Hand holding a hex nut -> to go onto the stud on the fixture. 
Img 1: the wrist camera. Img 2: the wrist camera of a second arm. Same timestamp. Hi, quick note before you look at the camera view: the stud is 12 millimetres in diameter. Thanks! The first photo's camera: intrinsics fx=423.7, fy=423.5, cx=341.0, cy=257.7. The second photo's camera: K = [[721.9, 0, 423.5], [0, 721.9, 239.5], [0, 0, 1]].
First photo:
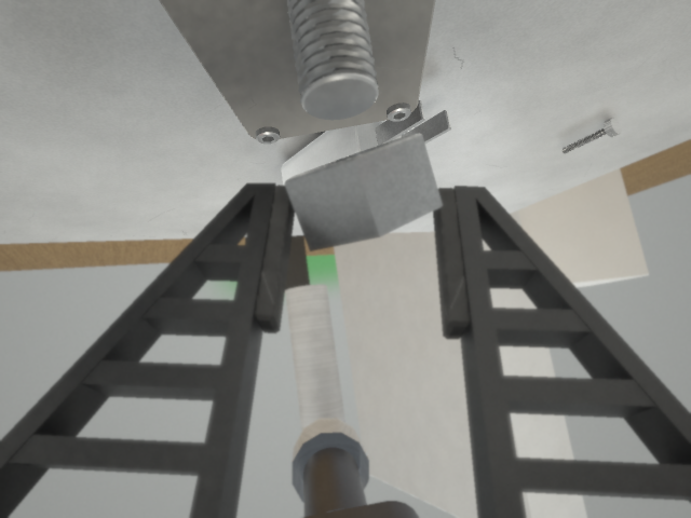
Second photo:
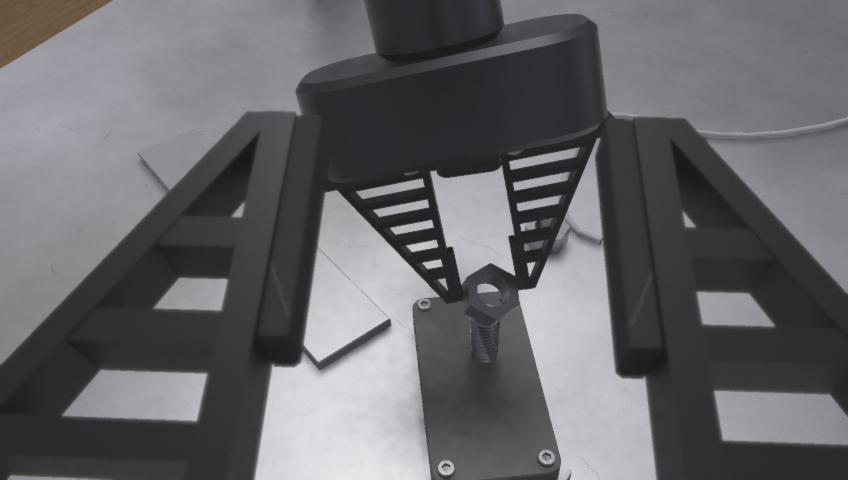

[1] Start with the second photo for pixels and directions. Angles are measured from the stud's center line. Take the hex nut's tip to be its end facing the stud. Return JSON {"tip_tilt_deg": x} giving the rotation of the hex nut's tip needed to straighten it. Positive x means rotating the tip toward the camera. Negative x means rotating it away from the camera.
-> {"tip_tilt_deg": 22.8}

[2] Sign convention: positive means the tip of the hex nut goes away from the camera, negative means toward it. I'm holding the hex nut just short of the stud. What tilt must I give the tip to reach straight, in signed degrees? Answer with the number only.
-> -22.8

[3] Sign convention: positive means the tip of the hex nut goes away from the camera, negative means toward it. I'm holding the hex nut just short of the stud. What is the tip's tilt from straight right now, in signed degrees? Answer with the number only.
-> 22.8

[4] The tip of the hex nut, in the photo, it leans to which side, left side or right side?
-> left
